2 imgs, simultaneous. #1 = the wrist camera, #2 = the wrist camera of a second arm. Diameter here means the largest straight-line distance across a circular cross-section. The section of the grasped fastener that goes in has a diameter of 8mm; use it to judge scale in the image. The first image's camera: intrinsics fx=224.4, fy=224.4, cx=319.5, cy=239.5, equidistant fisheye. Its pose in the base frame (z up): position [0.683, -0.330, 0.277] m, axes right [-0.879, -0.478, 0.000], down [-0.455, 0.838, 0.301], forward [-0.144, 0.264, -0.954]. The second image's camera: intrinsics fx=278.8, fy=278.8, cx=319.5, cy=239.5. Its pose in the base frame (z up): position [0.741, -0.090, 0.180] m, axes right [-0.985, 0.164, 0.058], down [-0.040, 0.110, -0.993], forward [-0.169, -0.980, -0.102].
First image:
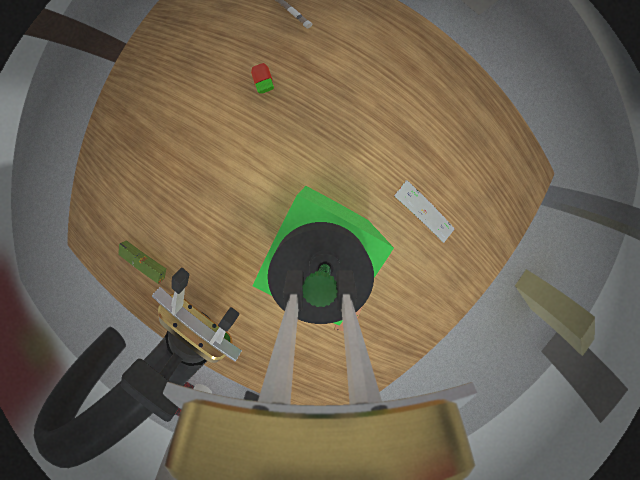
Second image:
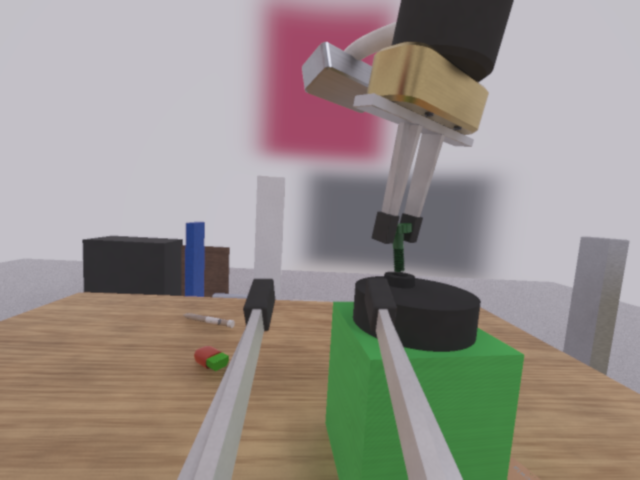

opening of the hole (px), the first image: [324, 268]
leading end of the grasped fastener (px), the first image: [325, 269]
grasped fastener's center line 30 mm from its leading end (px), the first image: [320, 288]
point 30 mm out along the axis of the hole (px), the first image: [325, 291]
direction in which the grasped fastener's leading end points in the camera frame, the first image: [0.11, -0.22, 0.97]
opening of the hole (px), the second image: [399, 274]
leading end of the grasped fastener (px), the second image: [399, 270]
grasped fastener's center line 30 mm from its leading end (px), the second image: [397, 229]
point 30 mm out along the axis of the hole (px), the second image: [403, 233]
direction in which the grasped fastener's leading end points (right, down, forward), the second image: [0.08, 0.99, 0.11]
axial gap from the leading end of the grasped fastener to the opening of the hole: 2.7 mm
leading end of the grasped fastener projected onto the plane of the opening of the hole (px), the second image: [399, 274]
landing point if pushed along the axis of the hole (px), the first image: [324, 268]

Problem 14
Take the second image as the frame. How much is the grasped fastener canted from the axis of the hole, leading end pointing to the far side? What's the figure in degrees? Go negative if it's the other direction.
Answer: 3

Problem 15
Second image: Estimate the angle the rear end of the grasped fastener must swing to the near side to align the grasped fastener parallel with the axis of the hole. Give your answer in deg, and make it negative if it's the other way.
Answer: -3

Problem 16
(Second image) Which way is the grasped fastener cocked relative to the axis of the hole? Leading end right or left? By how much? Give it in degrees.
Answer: right, 7°

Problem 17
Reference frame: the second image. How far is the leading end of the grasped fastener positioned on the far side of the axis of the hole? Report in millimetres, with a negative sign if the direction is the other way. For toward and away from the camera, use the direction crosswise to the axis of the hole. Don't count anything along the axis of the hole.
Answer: 0.4

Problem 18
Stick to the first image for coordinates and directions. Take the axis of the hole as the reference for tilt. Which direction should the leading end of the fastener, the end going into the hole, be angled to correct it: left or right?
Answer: left
